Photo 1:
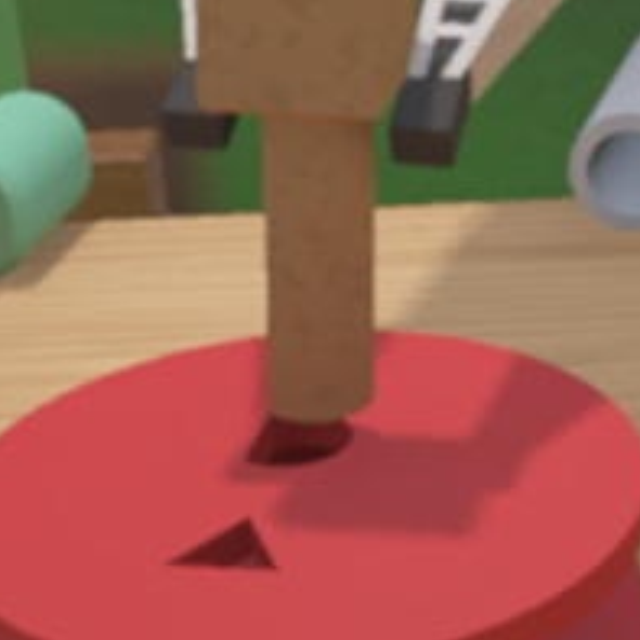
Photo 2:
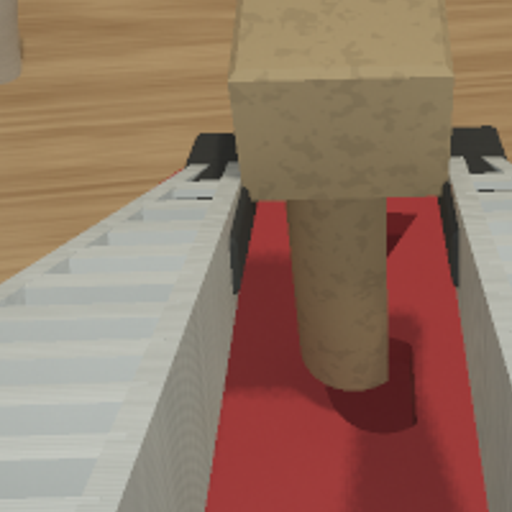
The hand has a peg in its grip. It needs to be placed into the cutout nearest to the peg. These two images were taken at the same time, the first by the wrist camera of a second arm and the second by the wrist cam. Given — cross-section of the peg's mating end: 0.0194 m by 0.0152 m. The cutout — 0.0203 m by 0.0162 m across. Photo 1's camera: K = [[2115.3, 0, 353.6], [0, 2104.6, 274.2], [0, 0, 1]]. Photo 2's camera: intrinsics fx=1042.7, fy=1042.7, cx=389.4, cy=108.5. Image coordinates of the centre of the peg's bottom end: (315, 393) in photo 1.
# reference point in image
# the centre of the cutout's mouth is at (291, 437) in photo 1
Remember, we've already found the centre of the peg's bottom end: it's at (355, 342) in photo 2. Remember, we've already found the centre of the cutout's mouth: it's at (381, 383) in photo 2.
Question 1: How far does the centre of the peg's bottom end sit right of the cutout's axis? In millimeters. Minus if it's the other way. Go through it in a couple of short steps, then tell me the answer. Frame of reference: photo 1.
Lower end at (315, 393), cutout at (291, 437)
Gap along the axis ≈ 9.4 mm
Pushed straight in, it lands at (320, 445)
Its miss has a component of 27.6 px right
Scale that way ≈ 6.14 px/mm
Offset = 27.6 / 6.14 = 4.5 mm
Answer: 4.5
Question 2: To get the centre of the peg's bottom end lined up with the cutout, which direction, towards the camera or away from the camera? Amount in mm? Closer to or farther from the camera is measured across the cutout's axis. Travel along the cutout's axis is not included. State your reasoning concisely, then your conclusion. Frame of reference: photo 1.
Photo 1: lower end at (315, 393), cutout at (291, 437)
Photo 2: lower end at (355, 342), cutout at (381, 383)
Let g be the gap along the axis, d the offset away from photo 1's camera, and s the offset to the right in photo 1
s ≈ 4.5 mm
In photo 1 it looks 6.7 mm out along the axis: 0.89 g + 0.46 d = 6.7
In photo 2 it looks 6.3 mm out along the axis: 0.54 g - 0.76 d - 0.35 s = 6.3
Solving: g = 9.4 mm, d = -3.7 mm
Answer: Away, 3.7 mm
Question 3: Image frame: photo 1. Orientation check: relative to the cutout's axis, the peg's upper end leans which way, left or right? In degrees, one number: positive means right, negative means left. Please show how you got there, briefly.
Lower end at (315, 393)
50 mm back along its center line: (310, 99)
If it were straight, that would be at (287, 98)
The difference has a component of 23.5 px right
At about 6.62 px/mm, that's 23.5 / 6.62 = 3.5 mm
Its upper end leans asin(3.5 / 50) = 4° that way, so its lower end points left
Answer: 4
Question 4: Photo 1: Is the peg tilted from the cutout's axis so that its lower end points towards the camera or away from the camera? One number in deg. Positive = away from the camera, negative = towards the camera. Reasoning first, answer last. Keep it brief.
Lower end at (315, 393)
50 mm back along its center line: (310, 99)
If it were straight, that would be at (287, 98)
The difference has a component of 2.4 px towards the camera
At about 2.04 px/mm, that's 2.4 / 2.04 = 1.2 mm
Its upper end leans asin(1.2 / 50) = 1° that way, so its lower end points away from the camera
Answer: 1
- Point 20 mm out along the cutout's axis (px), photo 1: (280, 327)
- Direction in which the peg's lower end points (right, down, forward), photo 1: [0.01, 0.91, 0.41]
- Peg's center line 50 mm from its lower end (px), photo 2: (346, 141)
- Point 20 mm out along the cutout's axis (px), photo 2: (389, 317)
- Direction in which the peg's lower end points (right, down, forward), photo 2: [0.00, 0.73, 0.68]
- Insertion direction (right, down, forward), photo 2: [-0.07, 0.73, 0.68]
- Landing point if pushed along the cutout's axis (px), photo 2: (352, 372)
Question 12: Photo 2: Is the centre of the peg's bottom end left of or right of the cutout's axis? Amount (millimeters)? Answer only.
Left, 5.6 mm
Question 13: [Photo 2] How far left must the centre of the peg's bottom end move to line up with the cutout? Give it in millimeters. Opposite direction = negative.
-5.6
